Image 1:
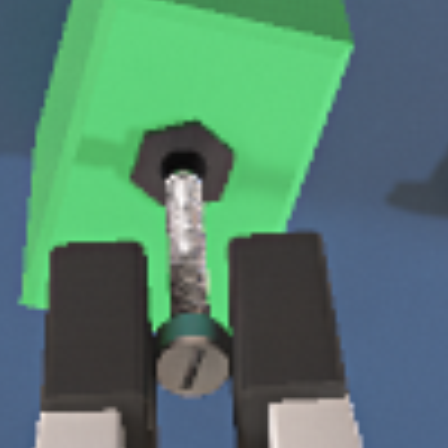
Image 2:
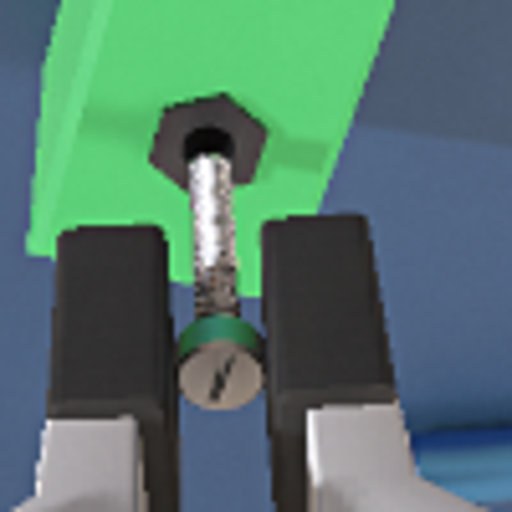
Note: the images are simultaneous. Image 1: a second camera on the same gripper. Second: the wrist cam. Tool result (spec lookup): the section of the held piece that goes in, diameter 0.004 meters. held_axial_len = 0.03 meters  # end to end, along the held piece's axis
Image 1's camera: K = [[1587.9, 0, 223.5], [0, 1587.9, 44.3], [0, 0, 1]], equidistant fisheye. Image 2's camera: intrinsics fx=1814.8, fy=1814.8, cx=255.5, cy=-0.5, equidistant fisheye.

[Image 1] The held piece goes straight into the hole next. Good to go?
Yes. It's lined up and straight, so guide it straight in.
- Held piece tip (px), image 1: (183, 186)
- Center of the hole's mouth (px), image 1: (183, 169)
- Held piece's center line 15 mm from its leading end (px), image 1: (187, 271)
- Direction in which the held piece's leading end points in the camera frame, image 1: [-0.05, -0.49, 0.87]
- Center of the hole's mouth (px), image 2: (208, 149)
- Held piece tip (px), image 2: (210, 169)
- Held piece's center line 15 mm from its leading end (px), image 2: (215, 267)
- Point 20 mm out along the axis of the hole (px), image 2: (214, 278)
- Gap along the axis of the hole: 3.4 mm
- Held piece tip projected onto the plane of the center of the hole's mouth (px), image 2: (209, 149)
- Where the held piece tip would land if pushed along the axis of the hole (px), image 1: (182, 168)
